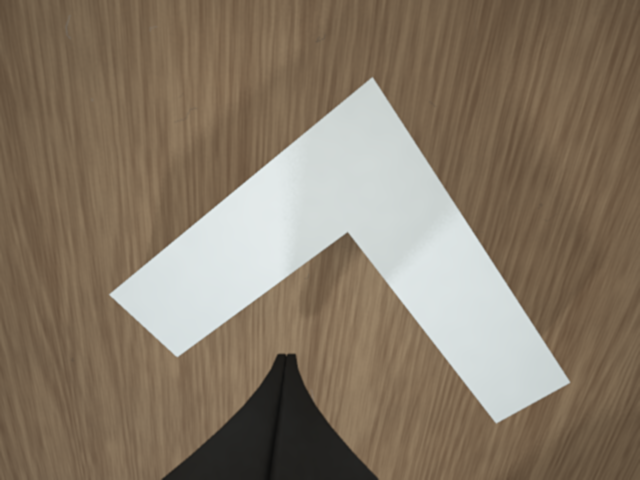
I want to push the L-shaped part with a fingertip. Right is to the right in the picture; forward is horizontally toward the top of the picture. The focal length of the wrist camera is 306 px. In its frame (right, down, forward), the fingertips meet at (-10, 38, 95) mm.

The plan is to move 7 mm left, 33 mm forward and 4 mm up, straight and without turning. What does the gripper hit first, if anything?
The L-shaped part

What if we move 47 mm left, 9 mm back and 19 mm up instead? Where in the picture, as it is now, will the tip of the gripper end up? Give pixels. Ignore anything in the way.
(98, 441)

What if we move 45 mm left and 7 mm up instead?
(125, 379)
